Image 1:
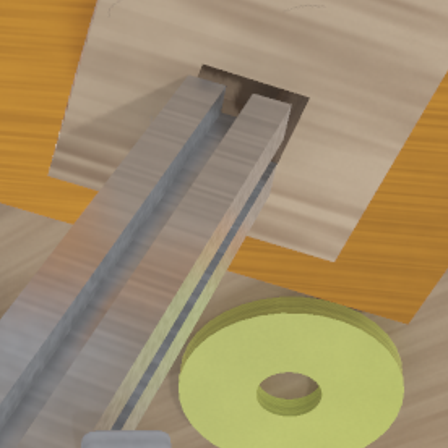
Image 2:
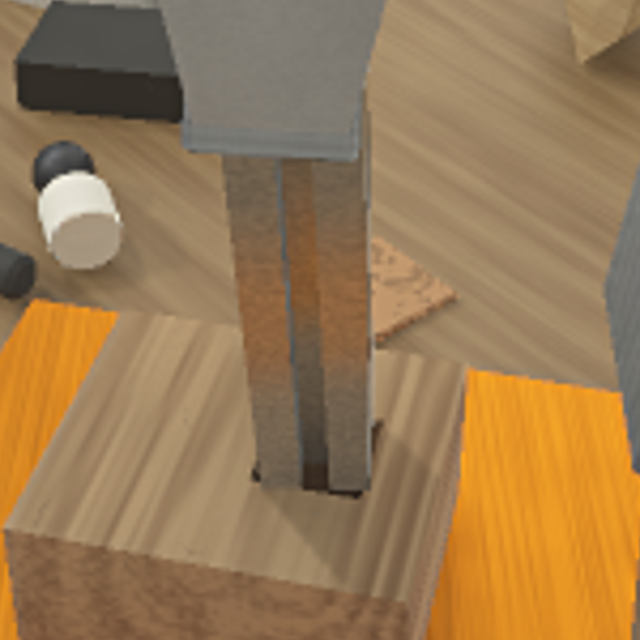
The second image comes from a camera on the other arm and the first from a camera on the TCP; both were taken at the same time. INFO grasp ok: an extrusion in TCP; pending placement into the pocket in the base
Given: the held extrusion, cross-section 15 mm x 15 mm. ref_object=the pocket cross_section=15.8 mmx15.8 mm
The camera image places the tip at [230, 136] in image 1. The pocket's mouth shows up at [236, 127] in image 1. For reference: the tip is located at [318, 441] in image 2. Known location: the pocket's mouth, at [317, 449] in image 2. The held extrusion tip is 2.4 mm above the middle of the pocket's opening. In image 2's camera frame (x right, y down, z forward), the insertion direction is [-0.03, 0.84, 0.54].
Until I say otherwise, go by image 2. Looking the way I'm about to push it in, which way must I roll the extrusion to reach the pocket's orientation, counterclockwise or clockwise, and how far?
Clockwise, 11°.

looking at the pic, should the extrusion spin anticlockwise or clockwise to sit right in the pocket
clockwise

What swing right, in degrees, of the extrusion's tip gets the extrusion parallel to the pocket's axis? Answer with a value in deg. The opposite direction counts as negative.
-2

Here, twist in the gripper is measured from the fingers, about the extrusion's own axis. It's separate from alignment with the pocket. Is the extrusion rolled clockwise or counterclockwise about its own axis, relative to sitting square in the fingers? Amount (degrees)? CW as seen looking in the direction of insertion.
Clockwise, 1 deg

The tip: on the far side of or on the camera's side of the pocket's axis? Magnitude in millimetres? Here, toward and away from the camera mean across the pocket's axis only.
Camera's side, 0.7 mm

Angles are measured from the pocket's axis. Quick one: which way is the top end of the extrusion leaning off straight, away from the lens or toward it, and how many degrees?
Toward the lens, 16°

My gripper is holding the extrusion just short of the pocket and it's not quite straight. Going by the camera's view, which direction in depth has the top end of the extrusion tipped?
Toward the camera
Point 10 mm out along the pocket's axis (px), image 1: [232, 167]
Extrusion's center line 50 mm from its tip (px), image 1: [88, 350]
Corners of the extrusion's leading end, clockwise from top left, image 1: [188, 74], [291, 104], [269, 195], [173, 165]
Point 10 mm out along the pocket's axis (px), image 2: [318, 396]
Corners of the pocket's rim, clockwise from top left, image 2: [278, 403], [383, 421], [360, 499], [248, 479]
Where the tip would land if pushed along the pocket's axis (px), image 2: [318, 453]
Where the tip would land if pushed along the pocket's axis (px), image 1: [230, 127]

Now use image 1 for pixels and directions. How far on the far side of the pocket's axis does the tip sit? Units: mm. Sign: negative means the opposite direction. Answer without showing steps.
0.0
